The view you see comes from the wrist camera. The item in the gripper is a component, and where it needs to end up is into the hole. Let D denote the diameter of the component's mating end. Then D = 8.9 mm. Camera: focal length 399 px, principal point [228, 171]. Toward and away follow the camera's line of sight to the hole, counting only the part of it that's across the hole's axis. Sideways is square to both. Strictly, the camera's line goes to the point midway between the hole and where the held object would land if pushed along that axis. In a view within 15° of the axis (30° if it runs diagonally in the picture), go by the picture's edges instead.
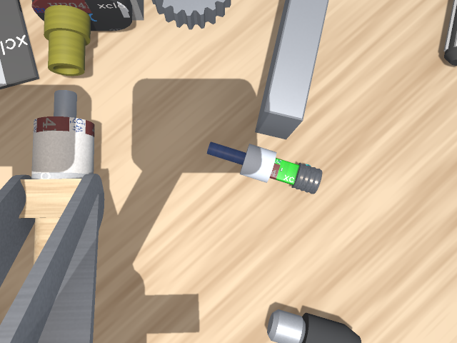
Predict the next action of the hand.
It's lined up and straight, so push it straight in.
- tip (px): [65, 93]
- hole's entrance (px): [66, 69]
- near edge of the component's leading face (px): [65, 90]
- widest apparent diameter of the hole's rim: 26 px
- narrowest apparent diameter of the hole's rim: 8 px
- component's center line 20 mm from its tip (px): [64, 139]
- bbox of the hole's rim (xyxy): [53, 65, 79, 74]
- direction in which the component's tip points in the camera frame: [-0.02, -0.99, 0.12]
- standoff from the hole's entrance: 10.2 mm
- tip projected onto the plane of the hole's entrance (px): [66, 69]
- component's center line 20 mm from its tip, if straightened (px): [64, 139]
